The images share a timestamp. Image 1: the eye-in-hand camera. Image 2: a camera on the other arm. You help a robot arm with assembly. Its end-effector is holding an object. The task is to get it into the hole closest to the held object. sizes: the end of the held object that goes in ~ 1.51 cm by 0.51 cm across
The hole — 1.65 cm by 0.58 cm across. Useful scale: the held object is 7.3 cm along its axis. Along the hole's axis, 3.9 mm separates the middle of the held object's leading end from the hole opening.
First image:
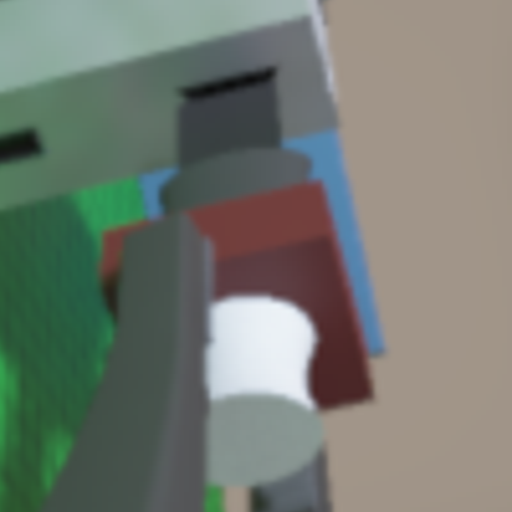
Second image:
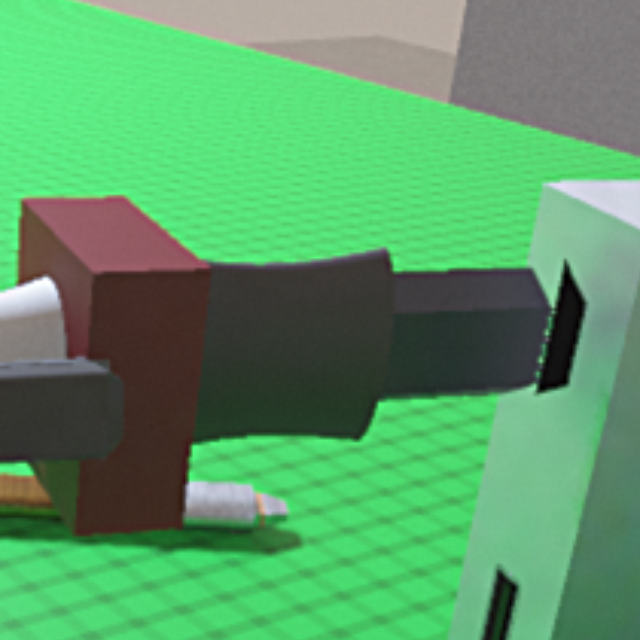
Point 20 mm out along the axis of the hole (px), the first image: (233,163)
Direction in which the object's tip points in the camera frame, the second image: [0.96, -0.09, 0.26]
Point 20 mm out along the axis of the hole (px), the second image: (402,344)
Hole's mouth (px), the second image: (563,336)
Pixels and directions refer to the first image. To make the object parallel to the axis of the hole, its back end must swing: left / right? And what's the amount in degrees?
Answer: 0°
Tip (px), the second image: (532,339)
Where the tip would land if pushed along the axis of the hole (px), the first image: (230,93)
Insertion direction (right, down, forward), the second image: [0.96, -0.09, 0.26]
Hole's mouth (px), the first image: (231,93)
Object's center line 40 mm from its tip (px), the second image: (197,355)
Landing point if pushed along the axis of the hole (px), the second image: (563,337)
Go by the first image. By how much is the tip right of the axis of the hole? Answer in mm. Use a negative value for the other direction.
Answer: -0.1
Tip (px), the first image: (231,106)
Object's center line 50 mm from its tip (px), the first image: (240,312)
